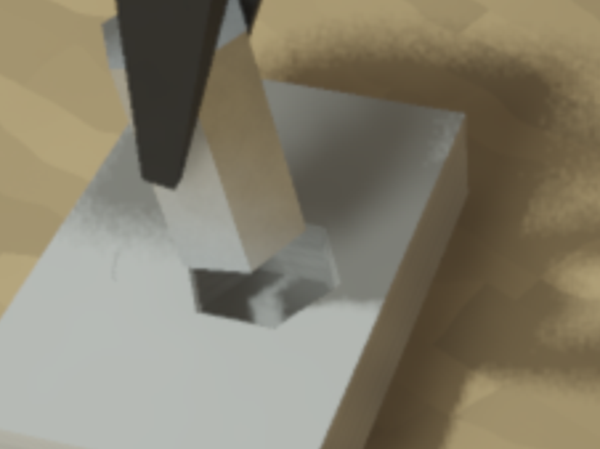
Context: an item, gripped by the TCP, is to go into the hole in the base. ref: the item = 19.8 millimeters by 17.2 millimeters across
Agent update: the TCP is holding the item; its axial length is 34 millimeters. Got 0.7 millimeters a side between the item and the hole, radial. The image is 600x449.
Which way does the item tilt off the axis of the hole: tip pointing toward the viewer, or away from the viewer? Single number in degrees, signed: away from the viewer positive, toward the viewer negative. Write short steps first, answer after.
Tip at (239, 224)
10 mm back along its center line: (221, 171)
If it were straight, that would be at (230, 171)
The difference has a component of 2.5 px away from the viewer
At about 5.05 px/mm, that's 2.5 / 5.05 = 0.5 mm
Its back end leans asin(0.5 / 10) = 3° that way, so its tip points toward the viewer
Answer: -3
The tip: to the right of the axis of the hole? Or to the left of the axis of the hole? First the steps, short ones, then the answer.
Tip at (239, 224), hole at (262, 269)
Gap along the axis ≈ 8.0 mm
Pushed straight in, it lands at (245, 265)
Its miss has a component of 15.9 px to the left
Scale that way ≈ 7.21 px/mm
Offset = 15.9 / 7.21 = 2.2 mm
Answer: Left
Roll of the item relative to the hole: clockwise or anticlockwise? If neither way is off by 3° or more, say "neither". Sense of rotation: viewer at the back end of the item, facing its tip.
neither
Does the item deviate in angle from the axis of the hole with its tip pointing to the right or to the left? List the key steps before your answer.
Tip at (239, 224)
10 mm back along its center line: (221, 171)
If it were straight, that would be at (230, 171)
The difference has a component of 9.0 px to the left
At about 7.6 px/mm, that's 9.0 / 7.6 = 1.2 mm
Its back end leans asin(1.2 / 10) = 7° that way, so its tip points to the right
Answer: Right
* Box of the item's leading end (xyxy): [174, 180, 304, 271]
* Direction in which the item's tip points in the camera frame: [0.14, 0.75, 0.65]
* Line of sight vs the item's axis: 49°
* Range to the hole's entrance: 24.0 cm
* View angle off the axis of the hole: 44°
